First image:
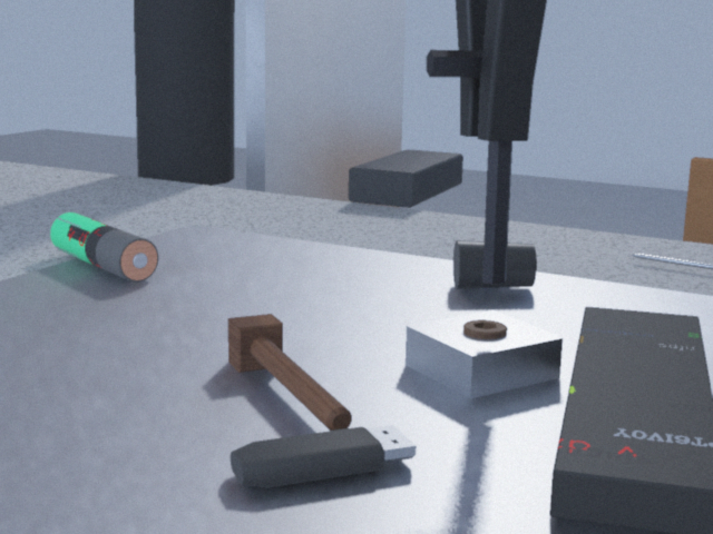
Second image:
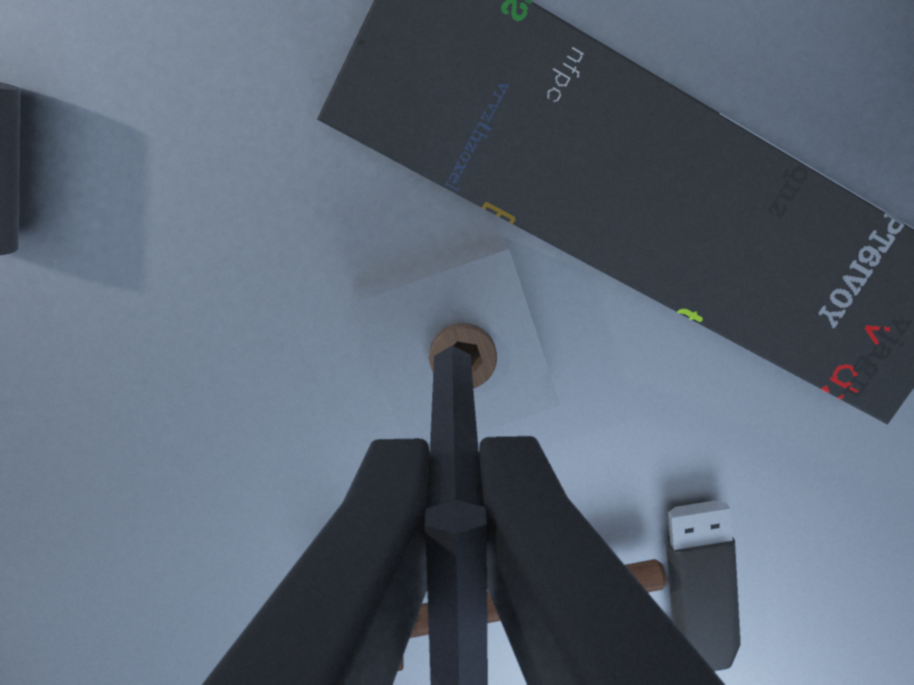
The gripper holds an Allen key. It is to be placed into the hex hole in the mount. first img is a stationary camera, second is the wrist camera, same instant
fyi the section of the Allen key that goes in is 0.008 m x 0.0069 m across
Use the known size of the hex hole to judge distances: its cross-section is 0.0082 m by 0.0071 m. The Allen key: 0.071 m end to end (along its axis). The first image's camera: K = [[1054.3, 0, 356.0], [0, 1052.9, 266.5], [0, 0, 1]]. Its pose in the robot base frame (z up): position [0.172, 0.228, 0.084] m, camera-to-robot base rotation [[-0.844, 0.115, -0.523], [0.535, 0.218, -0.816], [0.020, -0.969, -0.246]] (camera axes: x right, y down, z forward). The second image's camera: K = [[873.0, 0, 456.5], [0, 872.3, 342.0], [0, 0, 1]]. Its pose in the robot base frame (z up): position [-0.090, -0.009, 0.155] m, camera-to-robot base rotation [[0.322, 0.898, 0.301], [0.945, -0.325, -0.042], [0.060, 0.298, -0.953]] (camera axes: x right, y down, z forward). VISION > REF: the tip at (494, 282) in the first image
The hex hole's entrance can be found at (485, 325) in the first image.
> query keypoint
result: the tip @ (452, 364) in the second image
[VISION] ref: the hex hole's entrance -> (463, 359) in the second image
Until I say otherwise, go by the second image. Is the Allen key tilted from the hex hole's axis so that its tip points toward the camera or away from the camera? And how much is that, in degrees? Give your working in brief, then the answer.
If it were straight, the Allen key would be seen about 19° from end-on
It's seen about 18° from end-on
Its tail end leans 19 - 18 = 1° toward the camera, so its tip points away from the camera
Final answer: 1 degree away
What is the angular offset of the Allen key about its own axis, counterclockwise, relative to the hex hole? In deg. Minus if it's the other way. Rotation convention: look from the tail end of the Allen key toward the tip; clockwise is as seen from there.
-18
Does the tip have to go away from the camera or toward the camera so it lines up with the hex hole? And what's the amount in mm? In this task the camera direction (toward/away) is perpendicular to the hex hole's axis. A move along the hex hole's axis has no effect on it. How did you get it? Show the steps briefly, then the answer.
The second image: tip at (452, 364), hex hole at (463, 359)
The first image: tip at (494, 282), hex hole at (485, 325)
Let g be the gap along the axis, d the offset away from the second image's camera, and s the offset to the right in the second image
s ≈ -2.3 mm
In the second image it looks 0.6 mm out along the axis: 0.32 g + 0.95 d + 0.02 s = 0.6
In the first image it looks 13.6 mm out along the axis: 0.96 g - 0.15 d - 0.25 s = 13.6
Solving: g = 13.0 mm, d = -3.7 mm
Final answer: 3.7 mm away
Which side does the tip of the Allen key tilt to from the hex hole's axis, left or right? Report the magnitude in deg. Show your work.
Tip at (452, 364)
50 mm back along its center line: (454, 481)
If it were straight, that would be at (472, 484)
The difference has a component of 17.1 px left
At about 7.45 px/mm, that's 17.1 / 7.45 = 2.3 mm
Its tail end leans asin(2.3 / 50) = 3° that way, so its tip points right
Final answer: 3 degrees right
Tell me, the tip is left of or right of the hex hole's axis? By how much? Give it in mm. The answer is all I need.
2.3 mm left
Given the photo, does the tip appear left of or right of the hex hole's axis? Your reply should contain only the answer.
Left
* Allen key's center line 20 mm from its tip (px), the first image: (497, 219)
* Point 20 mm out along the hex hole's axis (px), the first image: (488, 263)
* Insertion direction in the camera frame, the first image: [-0.02, 0.97, 0.25]
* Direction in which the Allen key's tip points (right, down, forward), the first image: [-0.02, 0.98, 0.20]
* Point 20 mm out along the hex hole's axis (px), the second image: (470, 393)
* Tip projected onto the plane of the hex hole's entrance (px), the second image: (448, 343)
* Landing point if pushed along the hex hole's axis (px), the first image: (491, 322)
